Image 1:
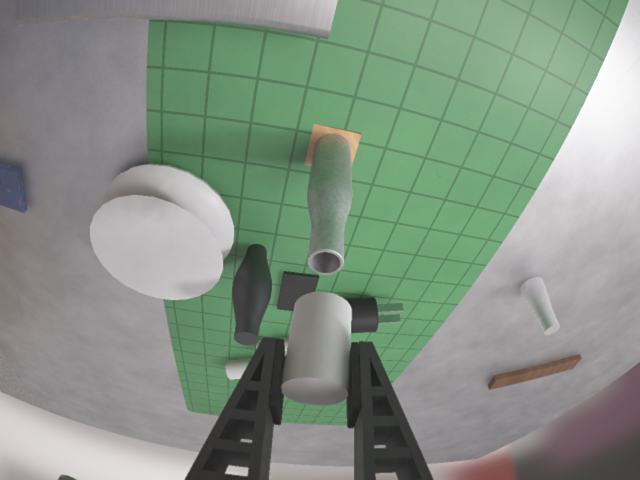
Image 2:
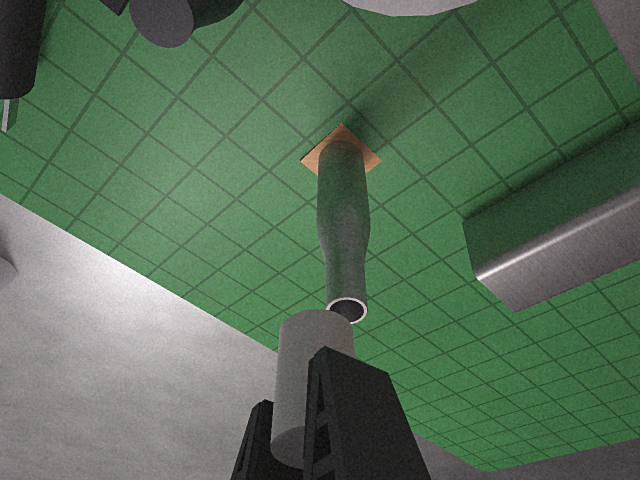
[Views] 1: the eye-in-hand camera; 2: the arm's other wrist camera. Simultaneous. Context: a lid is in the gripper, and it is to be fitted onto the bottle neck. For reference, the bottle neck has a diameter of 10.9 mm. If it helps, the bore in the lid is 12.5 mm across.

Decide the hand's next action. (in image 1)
Move the lid 9 mm towards the camera. Then push it straight on.
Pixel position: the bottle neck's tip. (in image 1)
(325, 262)
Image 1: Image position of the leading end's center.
(322, 309)
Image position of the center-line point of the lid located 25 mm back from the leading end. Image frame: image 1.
(314, 385)
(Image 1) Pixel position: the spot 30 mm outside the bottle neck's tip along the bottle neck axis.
(320, 348)
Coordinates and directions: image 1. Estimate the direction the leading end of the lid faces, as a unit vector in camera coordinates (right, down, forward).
[0.09, -0.65, 0.75]
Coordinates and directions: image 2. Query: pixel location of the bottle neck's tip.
(346, 311)
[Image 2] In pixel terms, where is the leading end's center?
(316, 333)
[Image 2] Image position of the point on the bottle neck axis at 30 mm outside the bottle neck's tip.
(350, 423)
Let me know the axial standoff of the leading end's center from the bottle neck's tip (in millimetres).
11 mm
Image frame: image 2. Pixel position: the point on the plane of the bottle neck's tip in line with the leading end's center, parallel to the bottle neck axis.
(317, 298)
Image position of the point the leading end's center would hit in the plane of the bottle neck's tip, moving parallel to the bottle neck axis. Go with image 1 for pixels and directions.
(324, 282)
